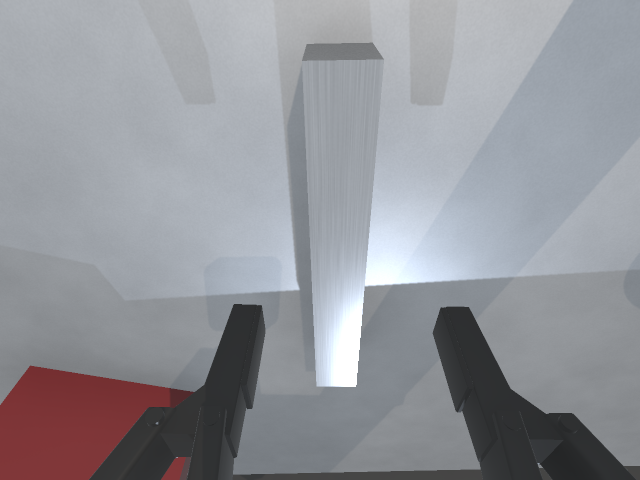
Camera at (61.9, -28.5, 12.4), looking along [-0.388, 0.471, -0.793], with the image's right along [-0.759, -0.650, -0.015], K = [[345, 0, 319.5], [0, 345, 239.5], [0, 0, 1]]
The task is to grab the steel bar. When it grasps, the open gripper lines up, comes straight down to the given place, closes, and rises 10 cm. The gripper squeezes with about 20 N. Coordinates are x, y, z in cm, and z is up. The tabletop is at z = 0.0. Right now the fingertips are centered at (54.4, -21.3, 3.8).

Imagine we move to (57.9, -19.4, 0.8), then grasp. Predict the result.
A finger hits the steel bar on the way in.

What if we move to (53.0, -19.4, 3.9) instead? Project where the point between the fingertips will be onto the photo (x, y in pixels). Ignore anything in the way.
(343, 357)

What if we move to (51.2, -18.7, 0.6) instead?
(356, 320)

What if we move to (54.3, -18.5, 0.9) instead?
(306, 300)
